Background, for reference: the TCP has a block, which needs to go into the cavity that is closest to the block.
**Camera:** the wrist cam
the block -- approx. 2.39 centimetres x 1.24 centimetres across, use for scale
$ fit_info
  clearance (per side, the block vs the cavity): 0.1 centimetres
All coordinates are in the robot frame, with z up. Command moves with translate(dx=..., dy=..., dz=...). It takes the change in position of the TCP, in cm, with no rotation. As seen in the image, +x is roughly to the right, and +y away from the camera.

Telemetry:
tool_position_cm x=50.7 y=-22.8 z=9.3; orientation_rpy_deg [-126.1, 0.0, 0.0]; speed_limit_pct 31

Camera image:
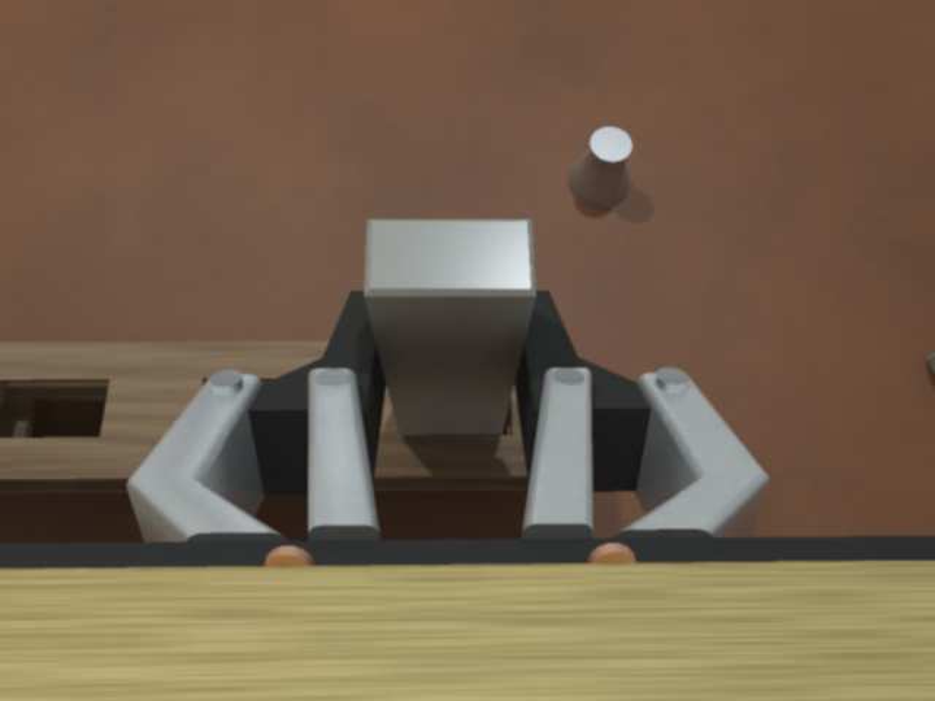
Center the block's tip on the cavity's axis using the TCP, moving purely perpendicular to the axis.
translate(dx=0.2, dy=0.1, dz=0.0)
